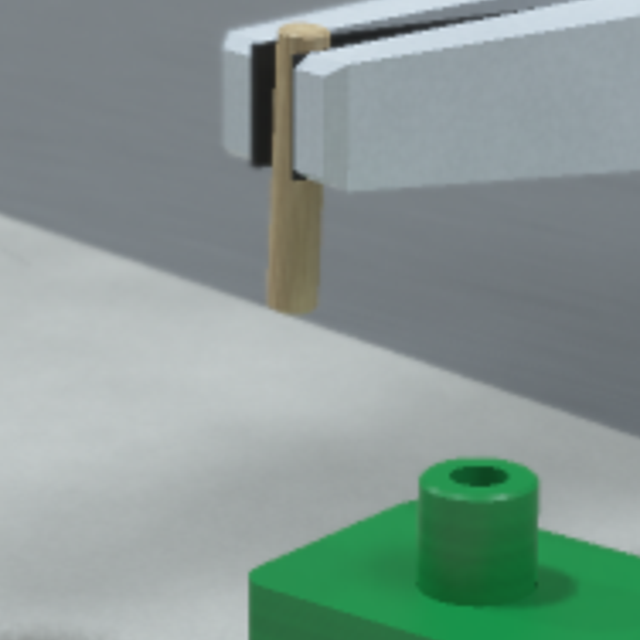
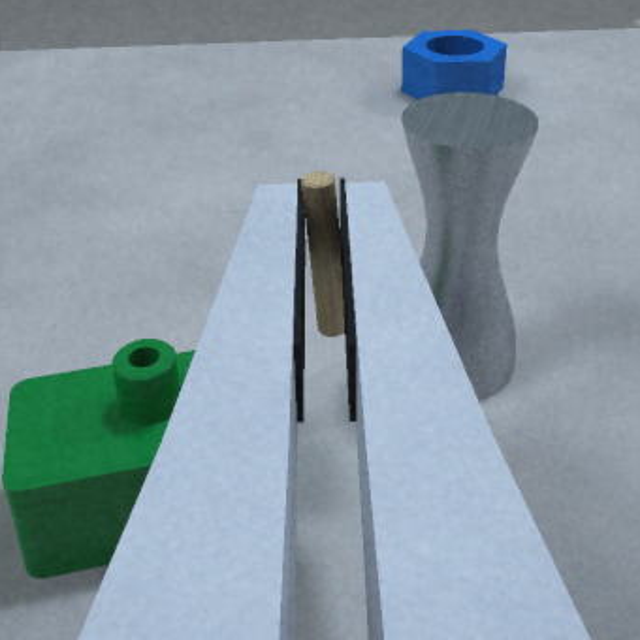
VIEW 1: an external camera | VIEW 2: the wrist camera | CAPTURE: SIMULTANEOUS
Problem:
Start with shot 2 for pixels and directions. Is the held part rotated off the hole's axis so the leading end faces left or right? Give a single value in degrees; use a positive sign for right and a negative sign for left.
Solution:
3.8
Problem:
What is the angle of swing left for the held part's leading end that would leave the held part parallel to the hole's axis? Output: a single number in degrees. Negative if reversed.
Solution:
3.8
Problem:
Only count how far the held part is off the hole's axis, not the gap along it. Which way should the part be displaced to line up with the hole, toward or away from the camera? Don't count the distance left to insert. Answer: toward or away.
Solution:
away
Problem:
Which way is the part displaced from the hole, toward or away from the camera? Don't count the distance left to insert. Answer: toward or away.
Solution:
toward
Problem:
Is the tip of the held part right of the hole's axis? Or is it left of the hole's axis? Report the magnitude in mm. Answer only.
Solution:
Right, 30.5 mm
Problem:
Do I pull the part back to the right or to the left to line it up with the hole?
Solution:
left
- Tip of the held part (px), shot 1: (292, 307)
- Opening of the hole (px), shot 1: (479, 476)
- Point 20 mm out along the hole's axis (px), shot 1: (483, 252)
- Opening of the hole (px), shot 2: (143, 357)
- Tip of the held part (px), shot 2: (333, 328)
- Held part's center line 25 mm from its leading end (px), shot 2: (319, 190)
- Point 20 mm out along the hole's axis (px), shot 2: (128, 254)
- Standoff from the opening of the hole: 7.3 mm
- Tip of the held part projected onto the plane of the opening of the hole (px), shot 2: (333, 364)
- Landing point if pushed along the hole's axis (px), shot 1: (292, 380)
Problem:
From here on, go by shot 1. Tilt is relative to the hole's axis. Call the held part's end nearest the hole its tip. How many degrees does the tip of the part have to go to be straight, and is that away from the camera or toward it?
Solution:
3.2°, toward the camera
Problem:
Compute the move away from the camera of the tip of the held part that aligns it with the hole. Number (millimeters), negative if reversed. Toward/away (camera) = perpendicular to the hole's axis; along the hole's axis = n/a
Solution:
-26.3
